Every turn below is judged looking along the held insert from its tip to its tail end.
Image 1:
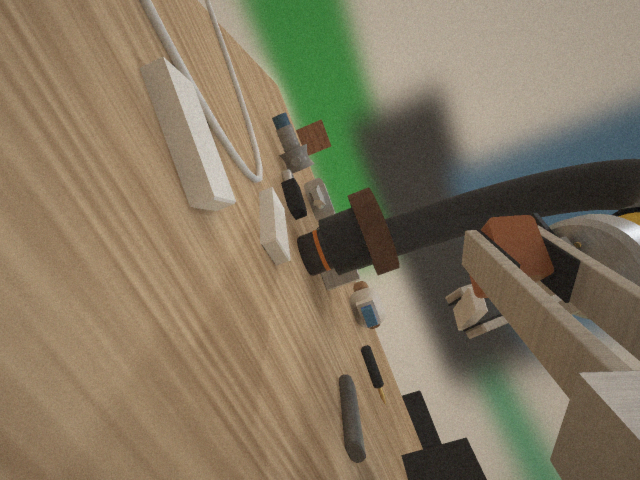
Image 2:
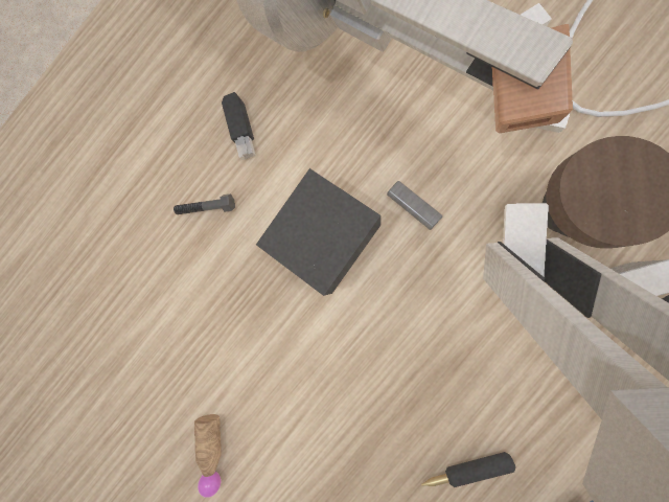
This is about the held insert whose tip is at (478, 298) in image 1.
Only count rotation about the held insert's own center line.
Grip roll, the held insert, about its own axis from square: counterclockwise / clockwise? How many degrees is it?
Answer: Clockwise, 19.4°
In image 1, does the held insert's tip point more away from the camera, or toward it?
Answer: Toward
